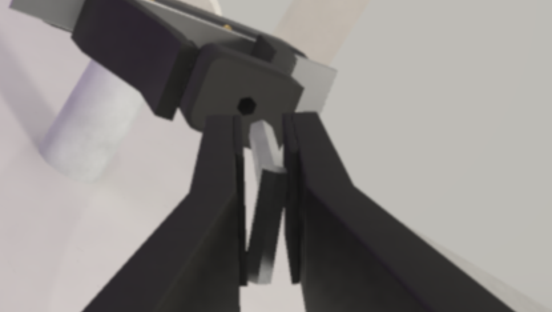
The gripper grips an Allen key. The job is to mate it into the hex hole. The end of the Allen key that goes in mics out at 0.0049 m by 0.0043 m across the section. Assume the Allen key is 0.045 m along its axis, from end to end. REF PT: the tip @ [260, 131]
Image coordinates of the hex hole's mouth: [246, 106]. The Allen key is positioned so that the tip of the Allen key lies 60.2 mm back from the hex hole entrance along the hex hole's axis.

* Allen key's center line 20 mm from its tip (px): [265, 152]
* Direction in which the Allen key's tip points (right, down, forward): [-0.03, -0.02, 1.00]
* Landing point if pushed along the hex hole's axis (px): [210, 72]

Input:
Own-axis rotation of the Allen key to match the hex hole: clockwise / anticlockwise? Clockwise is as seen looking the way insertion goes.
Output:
Clockwise

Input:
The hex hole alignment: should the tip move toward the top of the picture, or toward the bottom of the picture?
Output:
Down

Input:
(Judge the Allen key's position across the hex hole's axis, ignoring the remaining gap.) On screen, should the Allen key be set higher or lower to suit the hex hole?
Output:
lower

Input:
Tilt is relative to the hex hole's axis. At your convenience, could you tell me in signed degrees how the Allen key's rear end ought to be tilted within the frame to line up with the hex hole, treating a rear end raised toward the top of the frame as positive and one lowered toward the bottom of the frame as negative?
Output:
-5°

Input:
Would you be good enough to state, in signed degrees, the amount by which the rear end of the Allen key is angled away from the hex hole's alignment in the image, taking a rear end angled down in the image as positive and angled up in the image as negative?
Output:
-5°

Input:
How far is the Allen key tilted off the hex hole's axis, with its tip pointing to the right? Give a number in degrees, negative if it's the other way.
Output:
11
